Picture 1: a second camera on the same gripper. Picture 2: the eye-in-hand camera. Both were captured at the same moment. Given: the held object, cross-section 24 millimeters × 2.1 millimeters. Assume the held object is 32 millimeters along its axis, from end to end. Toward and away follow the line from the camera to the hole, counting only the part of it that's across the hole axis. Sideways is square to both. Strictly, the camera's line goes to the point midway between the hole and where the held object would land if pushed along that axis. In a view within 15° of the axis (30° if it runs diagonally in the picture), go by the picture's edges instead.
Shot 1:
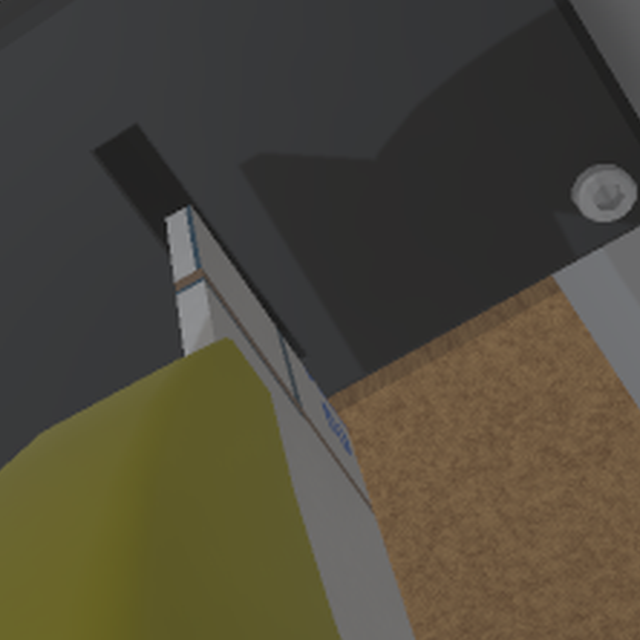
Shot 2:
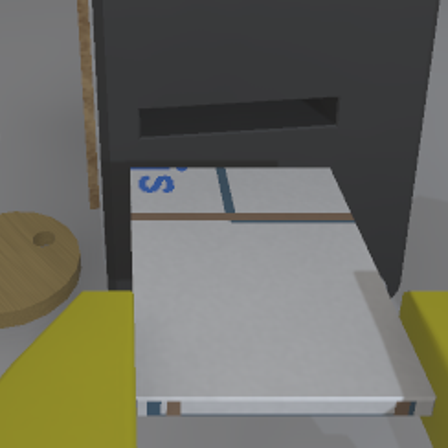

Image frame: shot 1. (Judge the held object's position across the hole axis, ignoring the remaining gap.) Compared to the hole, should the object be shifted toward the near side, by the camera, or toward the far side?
Toward the near side, 2 mm.

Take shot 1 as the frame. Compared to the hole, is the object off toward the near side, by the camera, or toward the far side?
Toward the far side, 2 mm.

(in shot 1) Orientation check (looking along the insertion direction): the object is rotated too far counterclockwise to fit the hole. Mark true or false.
False

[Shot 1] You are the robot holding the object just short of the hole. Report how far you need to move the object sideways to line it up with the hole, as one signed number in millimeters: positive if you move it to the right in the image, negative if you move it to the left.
-3 mm

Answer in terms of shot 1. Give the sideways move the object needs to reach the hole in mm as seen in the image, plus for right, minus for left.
-3 mm

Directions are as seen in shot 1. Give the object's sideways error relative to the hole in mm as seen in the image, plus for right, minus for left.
+3 mm

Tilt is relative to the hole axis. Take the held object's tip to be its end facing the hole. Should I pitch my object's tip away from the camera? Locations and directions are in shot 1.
Yes.
